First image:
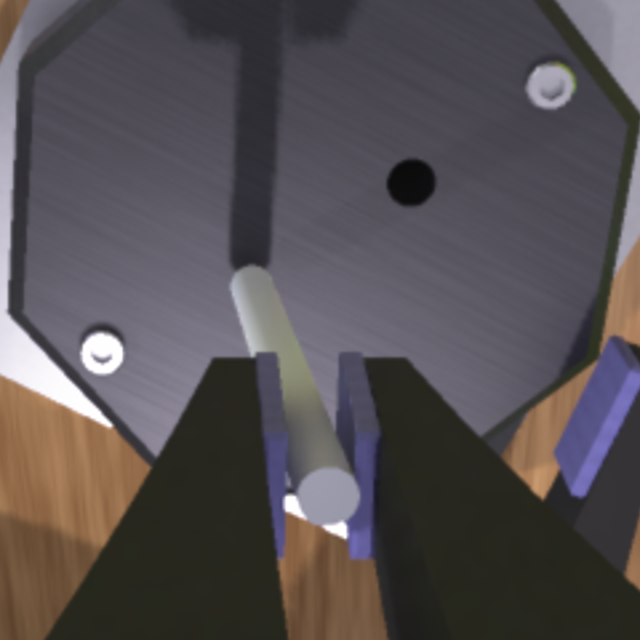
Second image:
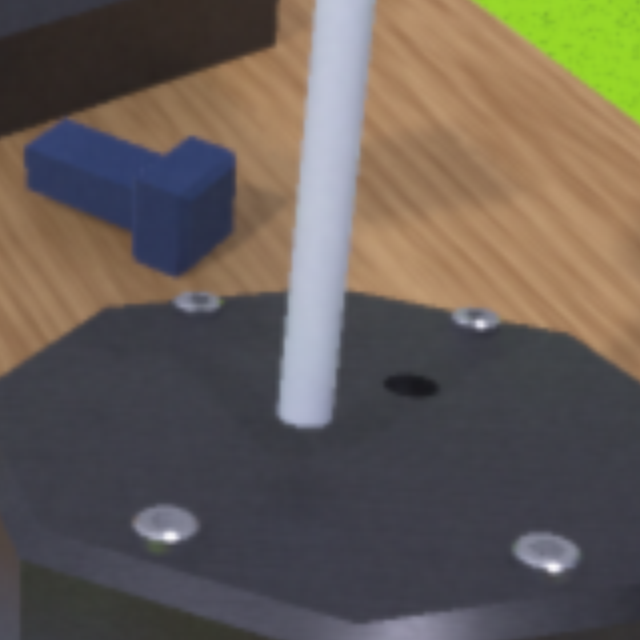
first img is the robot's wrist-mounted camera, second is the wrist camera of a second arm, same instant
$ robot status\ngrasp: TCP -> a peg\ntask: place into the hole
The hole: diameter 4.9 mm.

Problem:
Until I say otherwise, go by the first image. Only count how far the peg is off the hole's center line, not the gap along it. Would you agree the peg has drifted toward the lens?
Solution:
No
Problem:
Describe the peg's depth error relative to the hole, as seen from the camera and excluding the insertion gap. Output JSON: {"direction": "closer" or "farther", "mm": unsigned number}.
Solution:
{"direction": "farther", "mm": 4.0}
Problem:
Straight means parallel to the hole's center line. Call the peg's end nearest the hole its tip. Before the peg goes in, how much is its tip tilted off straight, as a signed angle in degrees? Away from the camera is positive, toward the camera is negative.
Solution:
+2°
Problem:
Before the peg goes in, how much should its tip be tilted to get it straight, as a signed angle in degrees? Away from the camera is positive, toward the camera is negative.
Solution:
-2°
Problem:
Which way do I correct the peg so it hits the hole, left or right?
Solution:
right
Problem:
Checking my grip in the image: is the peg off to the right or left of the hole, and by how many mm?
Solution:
Left, 17.9 mm
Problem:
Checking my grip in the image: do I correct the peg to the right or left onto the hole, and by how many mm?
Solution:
Right, 17.9 mm
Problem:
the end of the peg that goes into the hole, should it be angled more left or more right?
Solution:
right
